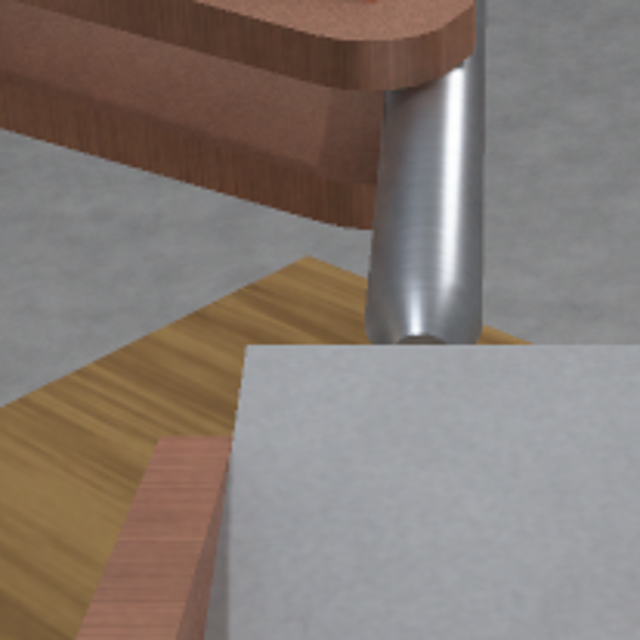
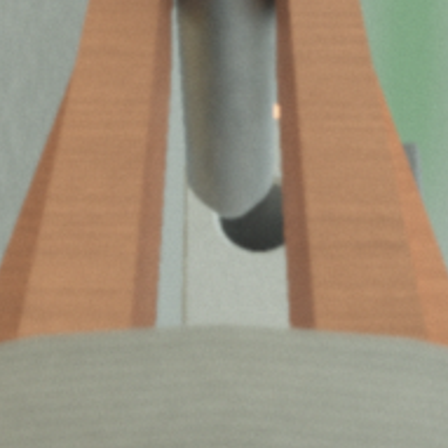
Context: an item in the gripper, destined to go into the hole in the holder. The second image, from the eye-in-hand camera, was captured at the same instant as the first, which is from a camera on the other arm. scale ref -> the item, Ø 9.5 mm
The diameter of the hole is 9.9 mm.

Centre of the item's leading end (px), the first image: (421, 361)
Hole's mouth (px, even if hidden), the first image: (514, 455)
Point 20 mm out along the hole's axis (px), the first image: (511, 302)
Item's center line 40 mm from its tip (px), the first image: (433, 123)
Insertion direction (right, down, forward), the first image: [0.00, 0.63, -0.77]
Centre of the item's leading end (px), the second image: (230, 197)
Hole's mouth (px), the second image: (258, 213)
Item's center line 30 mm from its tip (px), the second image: (227, 49)
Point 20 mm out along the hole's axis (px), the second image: (262, 130)
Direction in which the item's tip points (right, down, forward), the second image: [0.03, 0.57, 0.82]
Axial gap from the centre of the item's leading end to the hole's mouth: 17.1 mm
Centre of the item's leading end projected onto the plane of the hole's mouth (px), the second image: (230, 265)
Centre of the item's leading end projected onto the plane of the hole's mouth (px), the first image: (416, 494)
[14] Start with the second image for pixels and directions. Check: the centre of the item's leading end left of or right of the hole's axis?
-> Left
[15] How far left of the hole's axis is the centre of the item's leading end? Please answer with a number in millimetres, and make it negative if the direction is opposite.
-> 3.3
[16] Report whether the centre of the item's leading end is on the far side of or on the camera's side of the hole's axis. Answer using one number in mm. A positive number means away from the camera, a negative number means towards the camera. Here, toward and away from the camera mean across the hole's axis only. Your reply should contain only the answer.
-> -7.1
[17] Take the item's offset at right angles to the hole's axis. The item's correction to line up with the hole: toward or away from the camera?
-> Away
